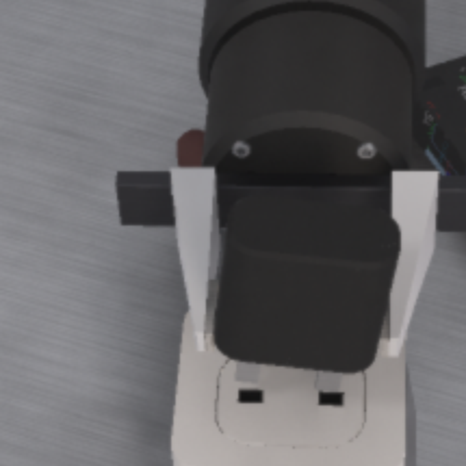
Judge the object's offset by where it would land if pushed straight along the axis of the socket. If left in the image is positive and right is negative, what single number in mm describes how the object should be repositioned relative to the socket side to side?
-1 mm
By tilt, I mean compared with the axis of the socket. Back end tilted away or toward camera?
away
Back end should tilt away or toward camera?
toward
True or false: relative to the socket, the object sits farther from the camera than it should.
True
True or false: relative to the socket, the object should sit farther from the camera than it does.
False
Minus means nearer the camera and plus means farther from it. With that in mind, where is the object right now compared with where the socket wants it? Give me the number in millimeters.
+1 mm
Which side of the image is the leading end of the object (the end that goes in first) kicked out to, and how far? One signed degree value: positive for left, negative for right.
8°
